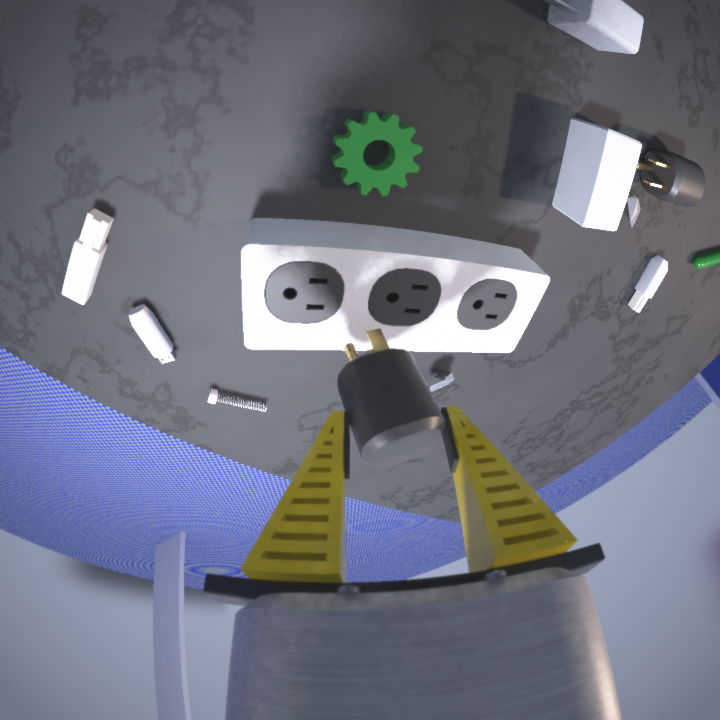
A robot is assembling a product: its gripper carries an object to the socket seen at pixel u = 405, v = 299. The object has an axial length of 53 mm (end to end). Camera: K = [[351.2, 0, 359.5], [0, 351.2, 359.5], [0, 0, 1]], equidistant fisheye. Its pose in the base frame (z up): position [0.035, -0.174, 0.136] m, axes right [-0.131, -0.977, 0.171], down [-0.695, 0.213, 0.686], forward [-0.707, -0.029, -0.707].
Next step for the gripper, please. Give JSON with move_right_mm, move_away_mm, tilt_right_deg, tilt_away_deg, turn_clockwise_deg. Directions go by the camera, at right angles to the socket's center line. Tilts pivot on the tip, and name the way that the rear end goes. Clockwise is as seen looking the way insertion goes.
{"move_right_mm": 24.6, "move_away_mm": -8.1, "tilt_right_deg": -5, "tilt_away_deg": -10, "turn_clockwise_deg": 12}

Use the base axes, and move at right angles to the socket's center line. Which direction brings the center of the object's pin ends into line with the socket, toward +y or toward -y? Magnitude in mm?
-y, 22.7 mm

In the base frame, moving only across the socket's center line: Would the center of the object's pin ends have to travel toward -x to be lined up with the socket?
no

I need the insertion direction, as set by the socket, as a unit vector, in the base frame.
[0.00, 0.00, -1.00]

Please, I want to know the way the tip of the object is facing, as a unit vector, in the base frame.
[0.15, 0.12, -0.98]

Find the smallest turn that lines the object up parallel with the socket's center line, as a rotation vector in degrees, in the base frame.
[-7, 8, 0]

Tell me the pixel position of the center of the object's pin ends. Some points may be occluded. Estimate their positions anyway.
(361, 342)

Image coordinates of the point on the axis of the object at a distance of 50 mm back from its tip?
(403, 442)

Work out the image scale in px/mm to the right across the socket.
2.3

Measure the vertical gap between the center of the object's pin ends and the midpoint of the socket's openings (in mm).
8.2 mm

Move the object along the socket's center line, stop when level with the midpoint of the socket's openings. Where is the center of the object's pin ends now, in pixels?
(358, 331)

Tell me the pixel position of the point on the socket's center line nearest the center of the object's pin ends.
(410, 309)
